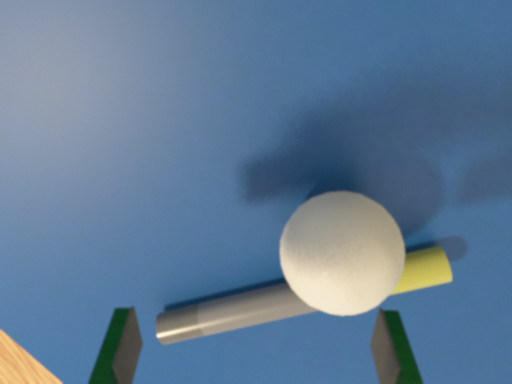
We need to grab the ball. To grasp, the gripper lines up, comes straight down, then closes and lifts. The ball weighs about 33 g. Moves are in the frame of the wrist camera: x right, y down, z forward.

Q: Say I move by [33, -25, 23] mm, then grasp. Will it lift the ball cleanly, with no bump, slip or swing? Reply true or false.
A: true

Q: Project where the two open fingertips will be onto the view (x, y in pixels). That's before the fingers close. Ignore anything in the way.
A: [245, 239] and [445, 240]

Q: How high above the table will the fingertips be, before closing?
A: 26 mm

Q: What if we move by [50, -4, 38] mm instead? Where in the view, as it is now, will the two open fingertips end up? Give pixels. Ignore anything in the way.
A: [286, 284] and [470, 286]

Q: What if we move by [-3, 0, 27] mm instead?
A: [150, 302] and [345, 304]

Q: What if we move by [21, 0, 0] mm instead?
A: [206, 325] and [441, 327]
